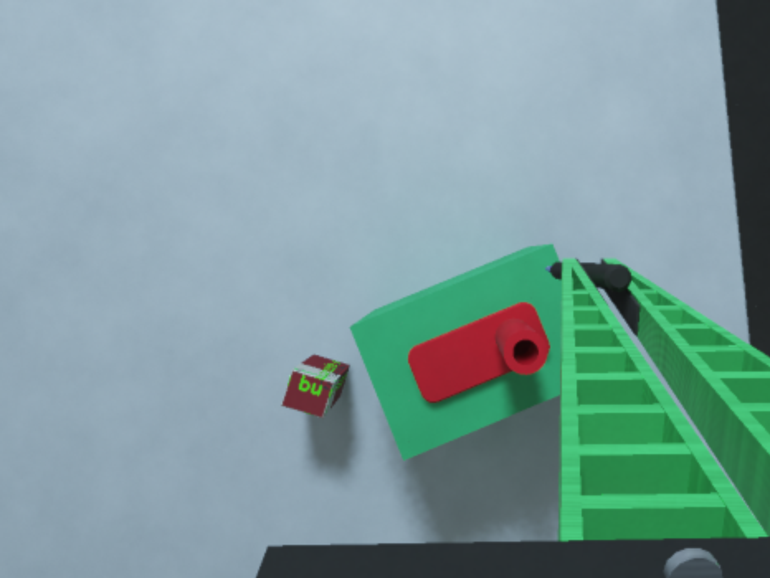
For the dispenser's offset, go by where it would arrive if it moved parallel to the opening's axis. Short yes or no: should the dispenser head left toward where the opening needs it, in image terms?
Yes

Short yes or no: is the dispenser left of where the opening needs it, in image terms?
No

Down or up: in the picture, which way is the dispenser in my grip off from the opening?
up
